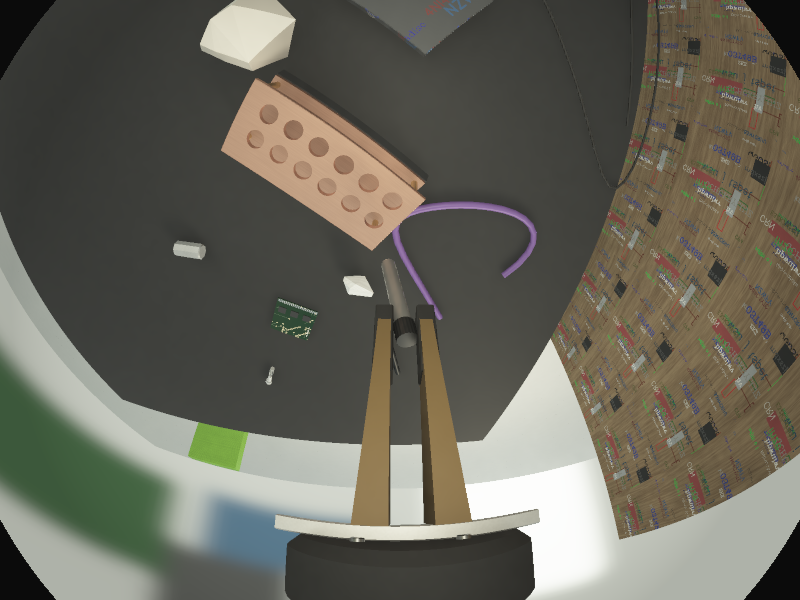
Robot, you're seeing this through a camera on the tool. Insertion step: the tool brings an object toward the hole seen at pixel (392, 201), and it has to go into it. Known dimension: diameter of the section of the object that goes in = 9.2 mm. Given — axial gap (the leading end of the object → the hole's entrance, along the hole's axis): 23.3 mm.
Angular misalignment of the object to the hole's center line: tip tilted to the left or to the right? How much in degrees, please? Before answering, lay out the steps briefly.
Tip at x=388, y=263
50 mm back along its center line: x=402, y=318
If it were straight, that would be at x=379, y=323
The difference has a component of 21.2 px to the right
At about 1.88 px/mm, that's 21.2 / 1.88 = 11.3 mm
Its rear end leans asin(11.3 / 50) = 13° that way, so its tip points to the left
So: left, 13 deg
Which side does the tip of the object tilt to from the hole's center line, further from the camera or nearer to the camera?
further
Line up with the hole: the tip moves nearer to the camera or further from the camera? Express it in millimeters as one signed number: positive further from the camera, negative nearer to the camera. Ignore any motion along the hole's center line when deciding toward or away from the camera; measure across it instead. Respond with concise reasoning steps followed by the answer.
Tip at x=388, y=263, hole at x=392, y=201
Gap along the axis ≈ 23.3 mm
Pushed straight in, it lands at x=391, y=243
Its miss has a component of 42.1 px further from the camera
Scale that way ≈ 1.24 px/mm
Offset = 42.1 / 1.24 = 34.0 mm
So: -34.0
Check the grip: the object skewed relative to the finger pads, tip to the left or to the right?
left
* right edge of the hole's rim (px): x=402, y=202
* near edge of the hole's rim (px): x=393, y=192
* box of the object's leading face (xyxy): [381, 258, 394, 269]
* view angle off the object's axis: 36 deg
